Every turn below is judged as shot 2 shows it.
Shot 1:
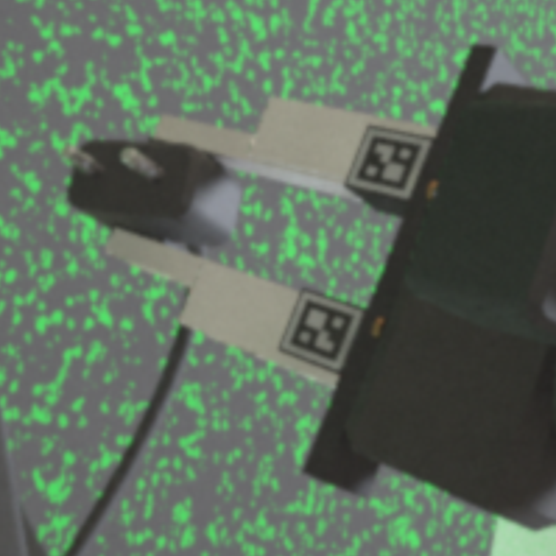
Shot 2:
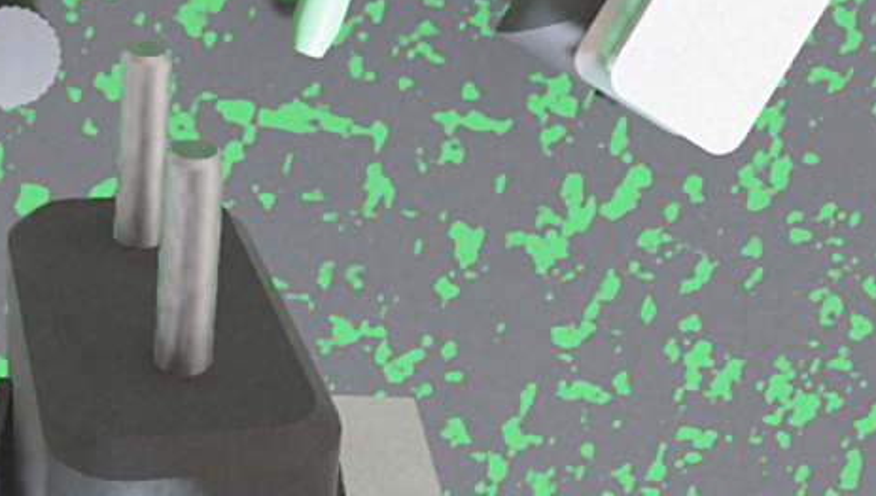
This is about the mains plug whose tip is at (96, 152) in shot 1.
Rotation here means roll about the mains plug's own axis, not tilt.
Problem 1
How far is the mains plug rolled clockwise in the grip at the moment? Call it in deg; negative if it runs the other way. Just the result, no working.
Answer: -12
